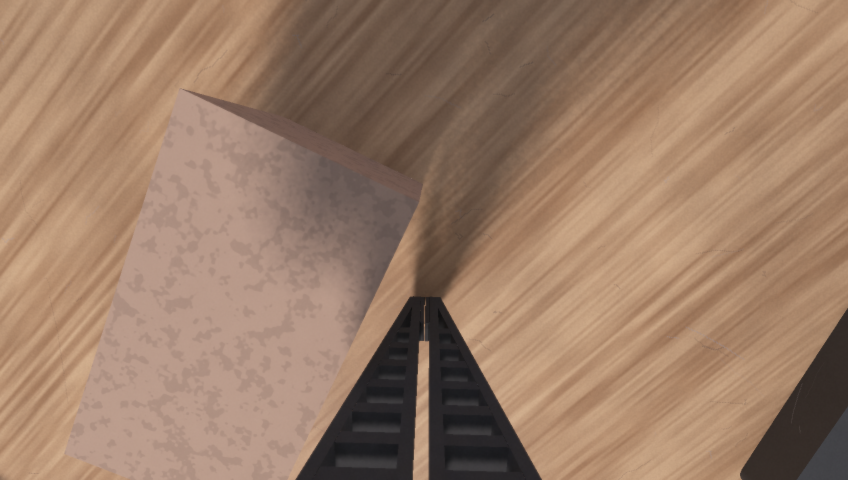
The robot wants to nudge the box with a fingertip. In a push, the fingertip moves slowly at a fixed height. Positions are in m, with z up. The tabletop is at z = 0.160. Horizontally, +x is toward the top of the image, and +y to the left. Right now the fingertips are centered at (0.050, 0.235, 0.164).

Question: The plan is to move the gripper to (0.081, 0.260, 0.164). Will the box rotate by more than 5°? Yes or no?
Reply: Yes
